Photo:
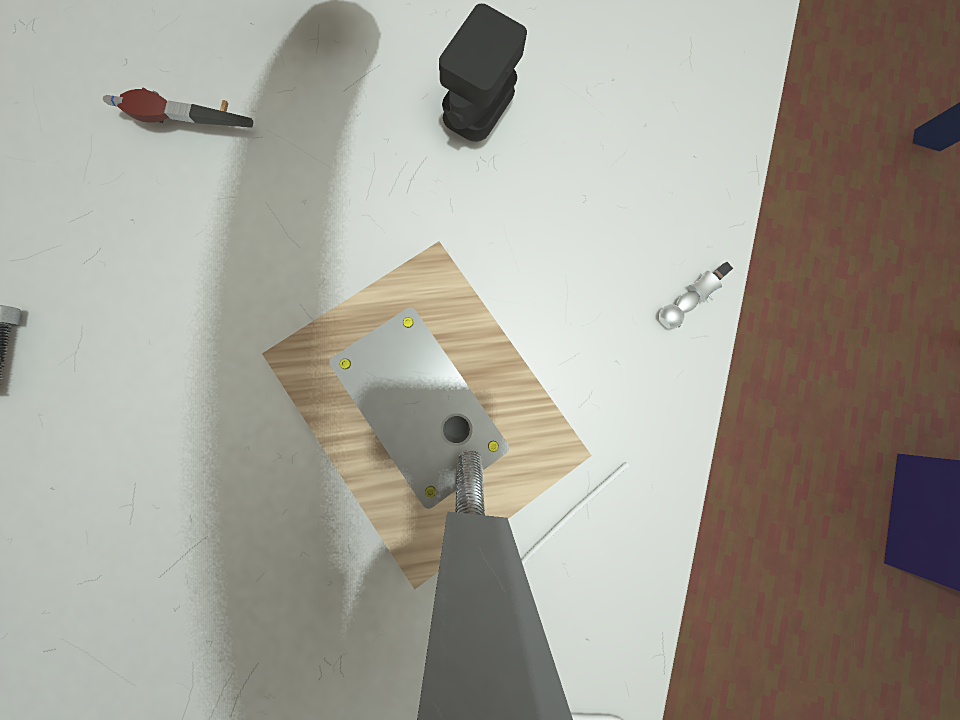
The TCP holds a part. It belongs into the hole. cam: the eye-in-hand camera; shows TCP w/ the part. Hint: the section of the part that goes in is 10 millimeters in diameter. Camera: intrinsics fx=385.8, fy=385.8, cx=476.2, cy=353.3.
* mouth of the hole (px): (456, 429)
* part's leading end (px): (470, 459)
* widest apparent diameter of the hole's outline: 27 px
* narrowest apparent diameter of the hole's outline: 27 px
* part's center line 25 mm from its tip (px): (469, 505)
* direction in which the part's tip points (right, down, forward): [-0.01, -0.35, 0.94]
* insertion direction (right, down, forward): [-0.05, 0.13, 0.99]
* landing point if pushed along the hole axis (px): (469, 459)
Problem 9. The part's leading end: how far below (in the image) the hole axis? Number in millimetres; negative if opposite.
11.7
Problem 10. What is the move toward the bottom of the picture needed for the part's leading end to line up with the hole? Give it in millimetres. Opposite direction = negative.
-11.7
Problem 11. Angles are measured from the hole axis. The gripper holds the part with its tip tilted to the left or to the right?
The tip is tilted to the right.
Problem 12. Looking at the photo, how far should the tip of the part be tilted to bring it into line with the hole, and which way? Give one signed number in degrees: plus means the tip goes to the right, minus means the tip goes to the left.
-1.9°
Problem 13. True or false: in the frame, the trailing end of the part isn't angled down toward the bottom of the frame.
False
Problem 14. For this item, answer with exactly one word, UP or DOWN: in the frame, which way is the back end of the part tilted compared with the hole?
DOWN
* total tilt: 28.3°
